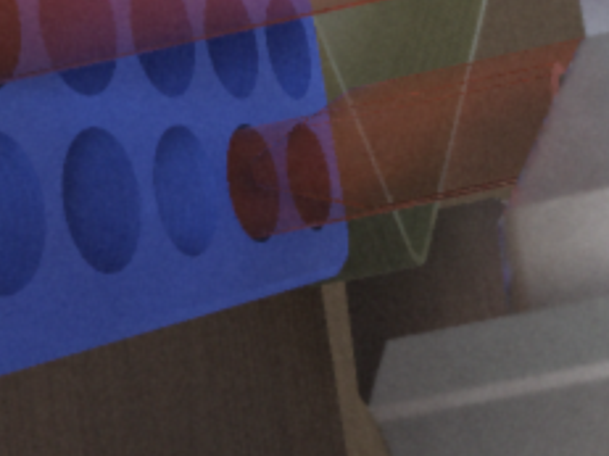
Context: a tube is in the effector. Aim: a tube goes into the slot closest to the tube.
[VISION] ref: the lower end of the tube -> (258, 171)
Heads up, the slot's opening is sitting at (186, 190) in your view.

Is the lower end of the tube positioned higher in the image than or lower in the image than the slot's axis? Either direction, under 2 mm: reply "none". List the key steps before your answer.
Leading end at (258, 171), slot at (186, 190)
Gap along the axis ≈ 10.7 mm
Pushed straight in, it lands at (179, 188)
Its miss has a component of 3.4 px up in the image
Scale that way ≈ 7.85 px/mm
Offset = 3.4 / 7.85 = 0.4 mm
Final answer: none
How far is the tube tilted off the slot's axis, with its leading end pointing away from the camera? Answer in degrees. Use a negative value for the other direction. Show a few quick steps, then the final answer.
If it were straight, the tube would be seen about 67° from end-on
It's seen about 67° from end-on
Its rear end leans 67 - 67 = 0°
Final answer: 0
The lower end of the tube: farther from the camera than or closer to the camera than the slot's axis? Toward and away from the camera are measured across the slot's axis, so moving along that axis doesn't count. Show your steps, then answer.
Leading end at (258, 171), slot at (186, 190)
Gap along the axis ≈ 10.7 mm
Pushed straight in, it lands at (179, 188)
Its miss has a component of 7.2 px closer to the camera
Scale that way ≈ 3.67 px/mm
Offset = 7.2 / 3.67 = 2.0 mm
Final answer: closer
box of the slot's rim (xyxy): [153, 125, 217, 256]
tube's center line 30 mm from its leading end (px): (485, 122)
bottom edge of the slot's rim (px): (197, 256)
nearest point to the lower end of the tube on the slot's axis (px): (265, 173)
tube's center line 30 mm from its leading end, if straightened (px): (485, 123)
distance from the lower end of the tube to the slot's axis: 2.0 mm
